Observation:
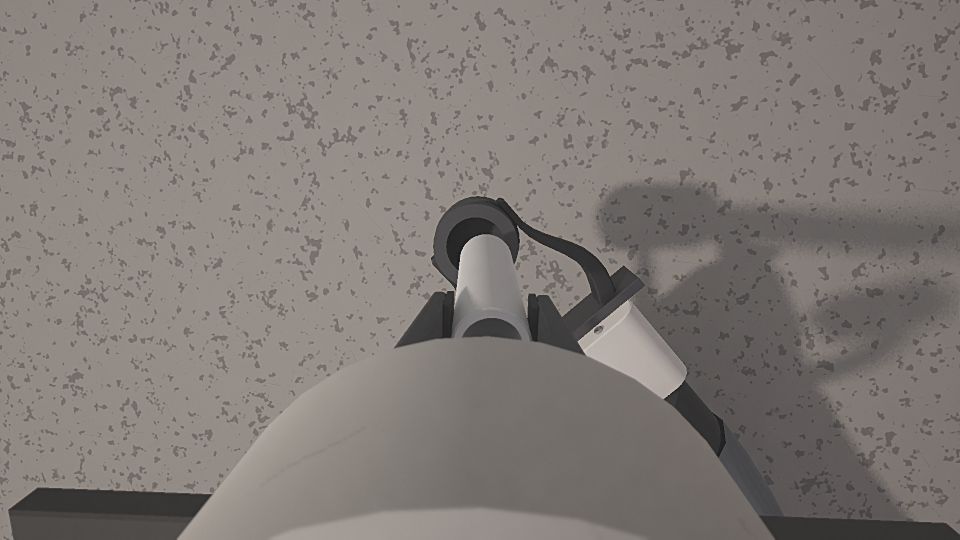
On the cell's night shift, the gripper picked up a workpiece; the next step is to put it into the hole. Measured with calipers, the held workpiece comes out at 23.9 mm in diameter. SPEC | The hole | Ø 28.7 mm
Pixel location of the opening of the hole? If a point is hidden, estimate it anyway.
(475, 246)
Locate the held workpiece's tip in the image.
(485, 259)
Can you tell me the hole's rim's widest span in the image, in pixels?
59
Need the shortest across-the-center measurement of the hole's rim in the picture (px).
58
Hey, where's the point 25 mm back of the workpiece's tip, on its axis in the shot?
(486, 274)
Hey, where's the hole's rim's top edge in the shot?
(475, 217)
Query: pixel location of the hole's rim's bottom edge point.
(475, 275)
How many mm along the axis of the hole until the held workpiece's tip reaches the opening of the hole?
Can't tell exactly from nearly end-on: roughly 8 to 37 mm. A look from the side would help.
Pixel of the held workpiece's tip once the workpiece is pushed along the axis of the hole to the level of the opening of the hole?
(486, 255)
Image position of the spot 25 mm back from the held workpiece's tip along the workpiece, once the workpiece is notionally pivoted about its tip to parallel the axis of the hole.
(484, 269)
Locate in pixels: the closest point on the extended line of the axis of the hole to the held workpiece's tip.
(474, 250)
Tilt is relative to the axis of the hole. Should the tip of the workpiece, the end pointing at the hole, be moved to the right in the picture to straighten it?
Yes
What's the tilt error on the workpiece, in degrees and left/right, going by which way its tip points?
2° left
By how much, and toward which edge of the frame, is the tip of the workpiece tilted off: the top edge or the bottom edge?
5° toward the top edge
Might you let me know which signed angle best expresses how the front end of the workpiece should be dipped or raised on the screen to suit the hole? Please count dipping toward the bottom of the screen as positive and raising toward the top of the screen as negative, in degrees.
+5°
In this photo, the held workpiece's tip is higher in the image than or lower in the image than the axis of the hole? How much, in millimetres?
4.2 mm lower
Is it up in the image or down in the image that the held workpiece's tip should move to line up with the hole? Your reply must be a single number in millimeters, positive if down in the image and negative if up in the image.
-4.2
